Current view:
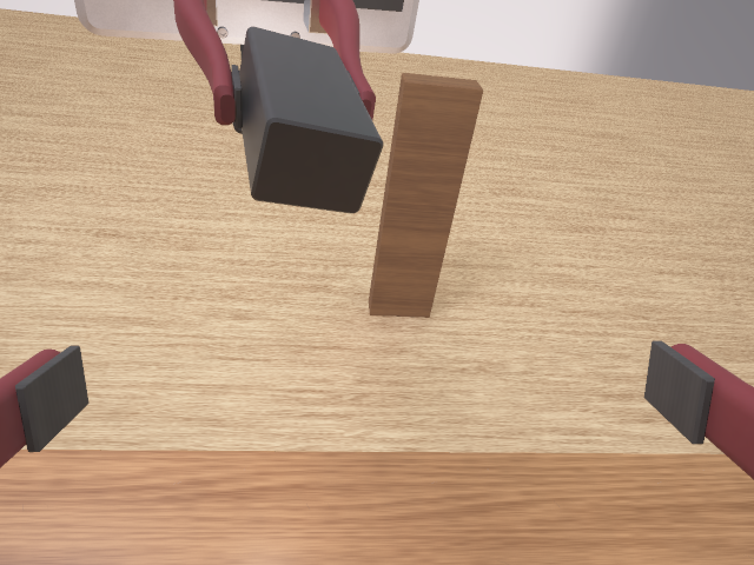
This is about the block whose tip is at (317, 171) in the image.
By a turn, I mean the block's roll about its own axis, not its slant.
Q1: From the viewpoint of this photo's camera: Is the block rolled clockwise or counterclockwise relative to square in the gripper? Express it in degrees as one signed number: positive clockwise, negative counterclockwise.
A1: 10.5
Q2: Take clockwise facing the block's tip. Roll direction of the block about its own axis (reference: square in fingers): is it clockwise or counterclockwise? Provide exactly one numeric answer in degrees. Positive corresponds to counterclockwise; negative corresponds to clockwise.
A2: -10.5
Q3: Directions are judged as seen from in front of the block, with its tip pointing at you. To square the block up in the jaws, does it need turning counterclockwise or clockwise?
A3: counterclockwise
